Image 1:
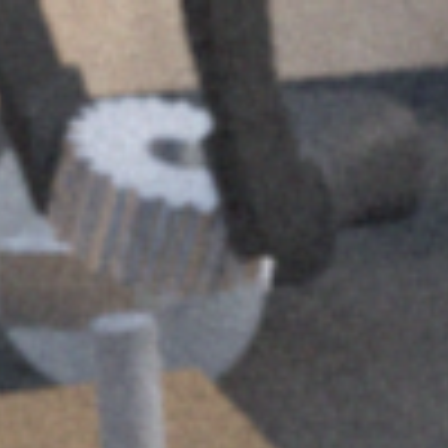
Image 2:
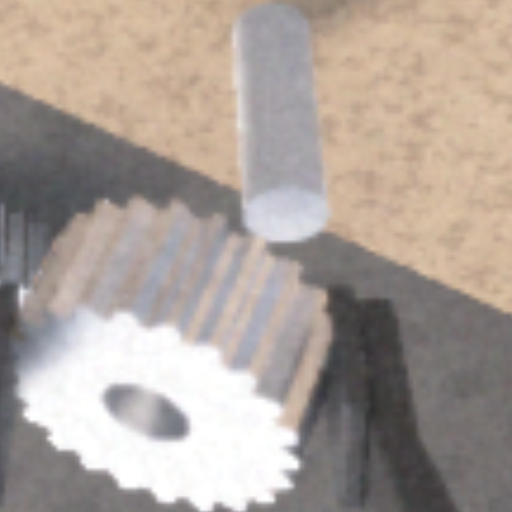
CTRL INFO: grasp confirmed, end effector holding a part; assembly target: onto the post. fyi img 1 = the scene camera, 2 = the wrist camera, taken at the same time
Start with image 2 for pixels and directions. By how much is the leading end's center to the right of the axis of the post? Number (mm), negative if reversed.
-7.6
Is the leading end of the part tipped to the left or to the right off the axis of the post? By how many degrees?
Right, 22.3°
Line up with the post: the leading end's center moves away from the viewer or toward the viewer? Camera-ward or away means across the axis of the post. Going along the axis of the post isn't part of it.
Away
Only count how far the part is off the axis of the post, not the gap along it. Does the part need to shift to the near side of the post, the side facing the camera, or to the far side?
far
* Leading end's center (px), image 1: (155, 240)
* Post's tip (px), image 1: (122, 321)
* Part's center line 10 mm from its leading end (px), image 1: (177, 157)
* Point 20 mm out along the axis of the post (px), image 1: (109, 140)
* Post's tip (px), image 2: (286, 215)
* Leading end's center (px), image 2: (196, 302)
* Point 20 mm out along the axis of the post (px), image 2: (303, 424)
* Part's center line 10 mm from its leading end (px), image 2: (148, 407)
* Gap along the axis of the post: 10.5 mm
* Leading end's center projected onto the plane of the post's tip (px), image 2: (192, 198)
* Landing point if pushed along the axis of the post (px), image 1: (162, 335)
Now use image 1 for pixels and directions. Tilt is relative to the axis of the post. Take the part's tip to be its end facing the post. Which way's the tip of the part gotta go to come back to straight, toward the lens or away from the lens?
Toward
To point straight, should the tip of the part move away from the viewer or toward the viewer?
toward
